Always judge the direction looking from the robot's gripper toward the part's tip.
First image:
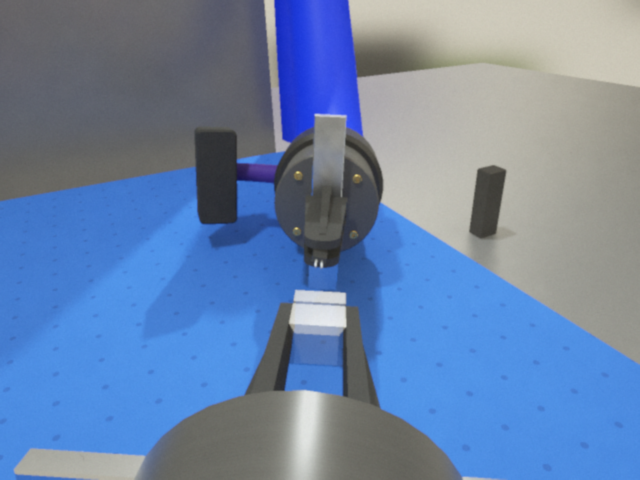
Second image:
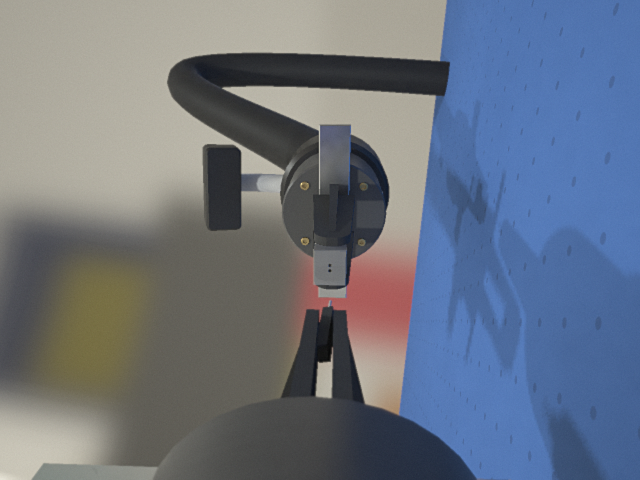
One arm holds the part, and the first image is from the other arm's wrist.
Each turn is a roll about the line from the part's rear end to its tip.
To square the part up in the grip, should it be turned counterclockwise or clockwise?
clockwise
